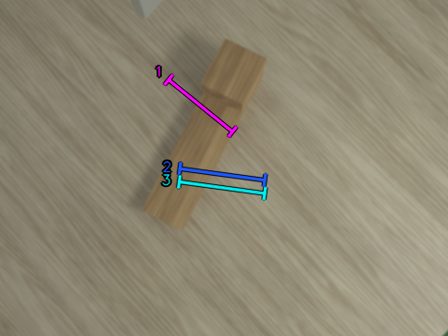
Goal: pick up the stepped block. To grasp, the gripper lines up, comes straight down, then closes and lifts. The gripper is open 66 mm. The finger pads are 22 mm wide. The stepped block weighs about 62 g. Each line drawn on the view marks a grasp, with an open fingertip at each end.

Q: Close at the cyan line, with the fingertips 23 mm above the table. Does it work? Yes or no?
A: No
